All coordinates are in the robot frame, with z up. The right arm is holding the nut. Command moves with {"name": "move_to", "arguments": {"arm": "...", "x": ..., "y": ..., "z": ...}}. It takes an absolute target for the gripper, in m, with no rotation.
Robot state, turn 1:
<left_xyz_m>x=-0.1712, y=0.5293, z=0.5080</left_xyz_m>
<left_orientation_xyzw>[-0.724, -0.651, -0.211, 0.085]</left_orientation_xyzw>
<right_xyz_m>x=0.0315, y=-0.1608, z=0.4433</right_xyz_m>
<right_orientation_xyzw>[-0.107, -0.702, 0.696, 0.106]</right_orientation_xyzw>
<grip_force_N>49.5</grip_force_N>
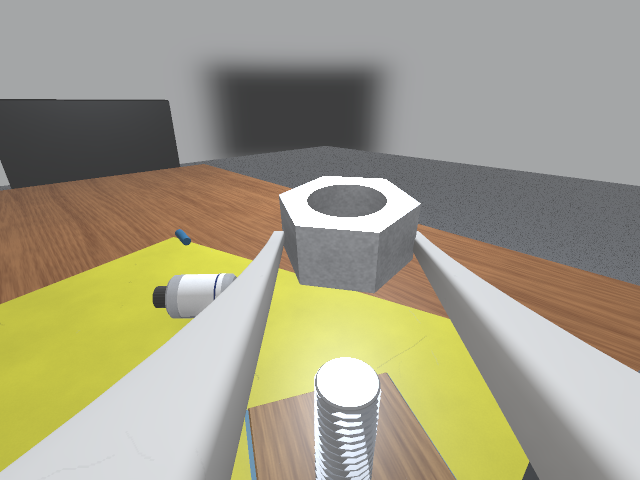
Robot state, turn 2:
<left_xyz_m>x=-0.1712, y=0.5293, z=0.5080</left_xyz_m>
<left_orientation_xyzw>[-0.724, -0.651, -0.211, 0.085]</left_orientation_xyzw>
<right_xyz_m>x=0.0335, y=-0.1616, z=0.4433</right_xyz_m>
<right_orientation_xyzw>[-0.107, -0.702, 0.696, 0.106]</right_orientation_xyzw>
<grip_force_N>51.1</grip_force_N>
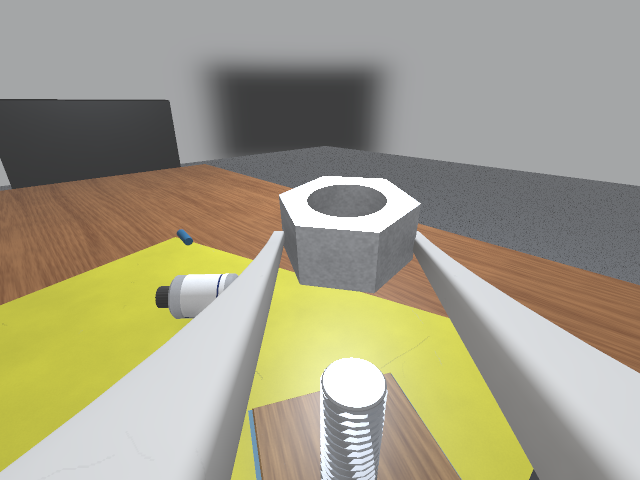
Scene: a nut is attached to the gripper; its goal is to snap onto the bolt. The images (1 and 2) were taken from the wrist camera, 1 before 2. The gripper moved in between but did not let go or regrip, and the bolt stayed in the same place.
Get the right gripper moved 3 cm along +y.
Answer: {"name": "move_to", "arguments": {"arm": "right", "x": 0.0335, "y": -0.1316, "z": 0.4433}}

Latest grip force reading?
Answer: 51.1 N
